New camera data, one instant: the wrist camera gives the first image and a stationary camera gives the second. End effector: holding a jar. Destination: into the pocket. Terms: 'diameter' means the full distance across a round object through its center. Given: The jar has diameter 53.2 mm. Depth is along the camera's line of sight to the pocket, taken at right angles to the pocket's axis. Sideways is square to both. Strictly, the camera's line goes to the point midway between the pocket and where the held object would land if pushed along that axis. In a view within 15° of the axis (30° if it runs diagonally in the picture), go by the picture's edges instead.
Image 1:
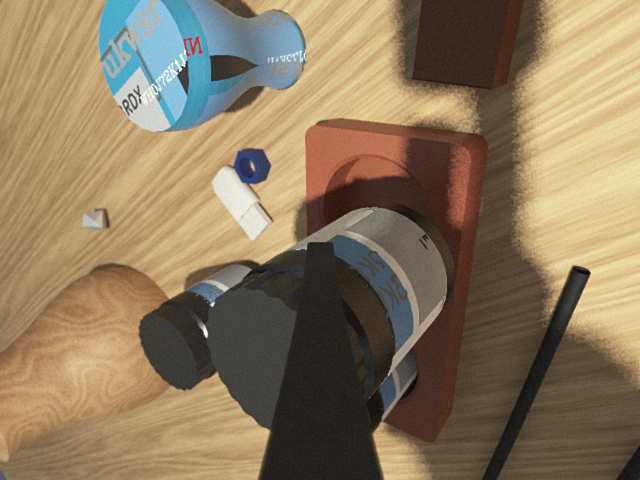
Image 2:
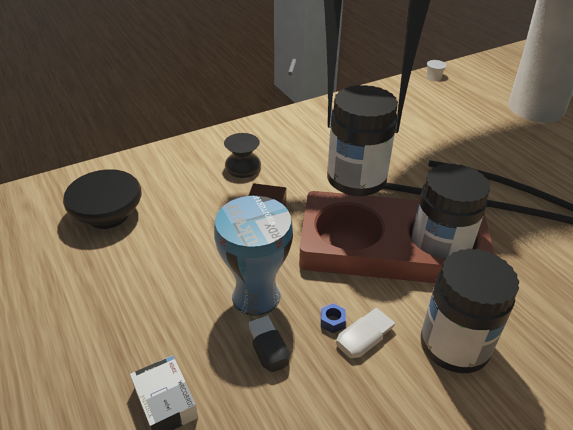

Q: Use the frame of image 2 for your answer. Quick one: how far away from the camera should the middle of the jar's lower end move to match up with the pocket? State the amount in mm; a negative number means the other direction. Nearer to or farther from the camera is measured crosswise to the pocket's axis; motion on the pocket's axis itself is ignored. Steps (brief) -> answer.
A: Image 2: leading end at (356, 178), pocket at (349, 224)
Image 1: leading end at (392, 262), pocket at (372, 219)
Let g be the gap along the axis, d the offset away from image 2's camera, and s the offset to the right in image 2
s ≈ 1.3 mm
In image 2 it looks 41.5 mm out along the axis: 0.74 g + 0.67 d = 41.5
In image 1 it looks 2.6 mm out along the axis: 0.57 g - 0.6 d + 0.56 s = 2.6
Solving: g = 31.7 mm, d = 27.0 mm
Answer: -27.0

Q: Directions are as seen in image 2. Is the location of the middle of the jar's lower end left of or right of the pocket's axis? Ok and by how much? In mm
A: Right, 1.3 mm
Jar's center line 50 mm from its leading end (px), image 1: (324, 320)
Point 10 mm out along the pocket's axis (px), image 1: (361, 225)
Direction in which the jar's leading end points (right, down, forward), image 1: [0.56, -0.35, 0.75]
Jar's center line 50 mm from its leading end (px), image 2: (362, 130)
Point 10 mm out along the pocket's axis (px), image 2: (350, 216)
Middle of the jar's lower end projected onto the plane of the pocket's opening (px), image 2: (353, 205)
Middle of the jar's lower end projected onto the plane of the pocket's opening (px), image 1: (424, 236)
